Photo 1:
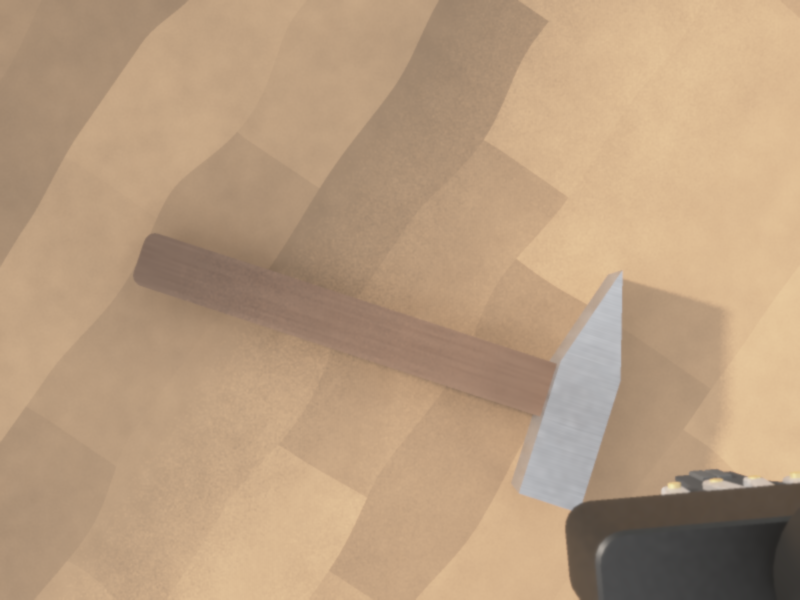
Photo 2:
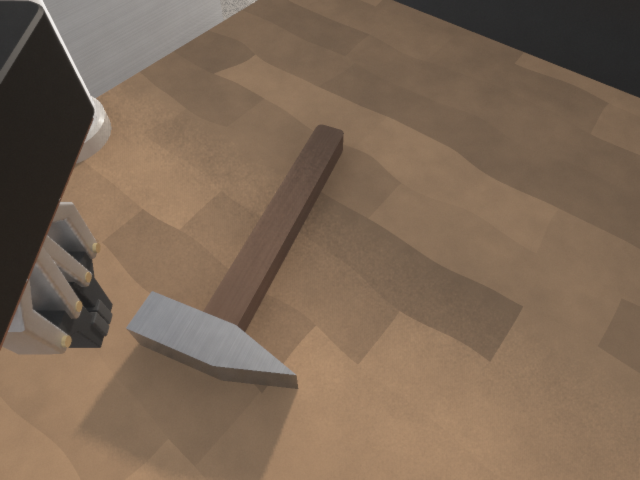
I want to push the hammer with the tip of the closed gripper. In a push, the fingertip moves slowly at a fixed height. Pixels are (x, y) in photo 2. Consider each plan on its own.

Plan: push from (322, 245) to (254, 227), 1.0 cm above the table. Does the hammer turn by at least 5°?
Yes

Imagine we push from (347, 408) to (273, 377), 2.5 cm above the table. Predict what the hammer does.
It slides along with almost no turn.

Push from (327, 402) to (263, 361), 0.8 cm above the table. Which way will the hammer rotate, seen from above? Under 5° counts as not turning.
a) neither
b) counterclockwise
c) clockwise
a

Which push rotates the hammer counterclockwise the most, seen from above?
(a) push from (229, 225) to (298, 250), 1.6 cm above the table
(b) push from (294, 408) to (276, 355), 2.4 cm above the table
(b)

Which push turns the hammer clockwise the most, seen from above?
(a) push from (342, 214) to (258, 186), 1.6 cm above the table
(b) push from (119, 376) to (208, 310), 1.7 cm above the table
(b)
